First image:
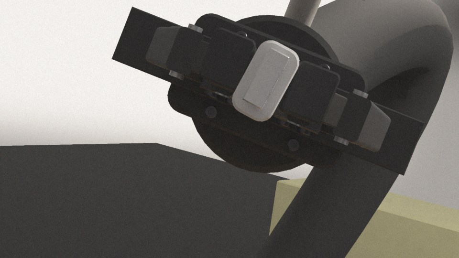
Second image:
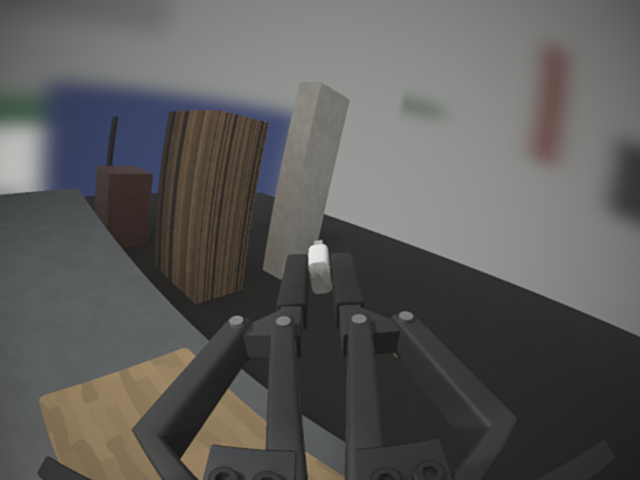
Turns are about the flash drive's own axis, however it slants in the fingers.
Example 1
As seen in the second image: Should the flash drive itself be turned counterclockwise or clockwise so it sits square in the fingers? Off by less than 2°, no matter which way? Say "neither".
clockwise
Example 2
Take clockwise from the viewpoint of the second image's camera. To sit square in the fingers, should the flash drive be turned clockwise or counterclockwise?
clockwise
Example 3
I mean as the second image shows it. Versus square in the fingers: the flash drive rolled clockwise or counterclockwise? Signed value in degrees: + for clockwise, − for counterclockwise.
-7
